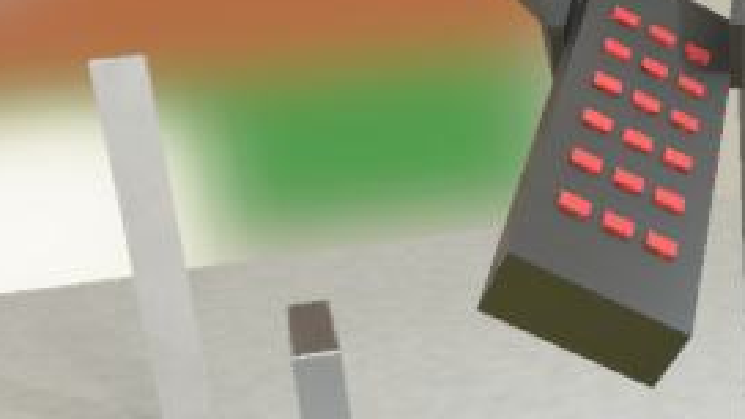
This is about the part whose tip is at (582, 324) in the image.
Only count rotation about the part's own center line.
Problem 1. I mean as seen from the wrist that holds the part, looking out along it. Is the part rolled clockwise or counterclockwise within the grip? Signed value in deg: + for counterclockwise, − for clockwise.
29.4
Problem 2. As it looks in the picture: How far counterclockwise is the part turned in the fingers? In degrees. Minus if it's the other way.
-29.4
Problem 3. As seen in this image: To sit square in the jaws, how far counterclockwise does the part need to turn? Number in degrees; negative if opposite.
29.4
